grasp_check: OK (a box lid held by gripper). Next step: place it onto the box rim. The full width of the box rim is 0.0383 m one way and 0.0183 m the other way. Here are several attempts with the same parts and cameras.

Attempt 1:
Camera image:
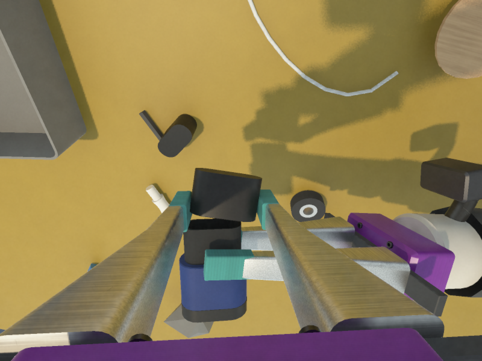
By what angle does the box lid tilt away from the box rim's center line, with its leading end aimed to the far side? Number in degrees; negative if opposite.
-6

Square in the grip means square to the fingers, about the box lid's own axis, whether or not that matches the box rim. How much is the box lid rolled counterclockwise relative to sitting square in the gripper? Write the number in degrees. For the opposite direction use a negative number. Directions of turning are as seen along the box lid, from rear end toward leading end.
1

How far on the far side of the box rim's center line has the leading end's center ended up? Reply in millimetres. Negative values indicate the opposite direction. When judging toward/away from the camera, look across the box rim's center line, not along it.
-5

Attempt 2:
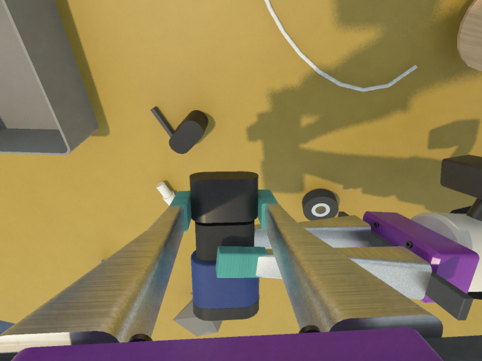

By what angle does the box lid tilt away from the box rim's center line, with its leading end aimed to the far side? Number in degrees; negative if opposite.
0

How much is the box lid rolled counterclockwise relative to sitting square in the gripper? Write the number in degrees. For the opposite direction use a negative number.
0

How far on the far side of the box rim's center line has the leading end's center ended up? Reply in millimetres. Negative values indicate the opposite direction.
0

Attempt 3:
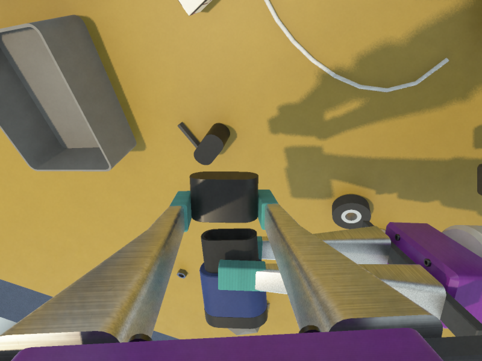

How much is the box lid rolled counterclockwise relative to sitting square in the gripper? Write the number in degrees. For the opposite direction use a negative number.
-6

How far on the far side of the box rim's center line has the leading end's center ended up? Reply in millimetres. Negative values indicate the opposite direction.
-6
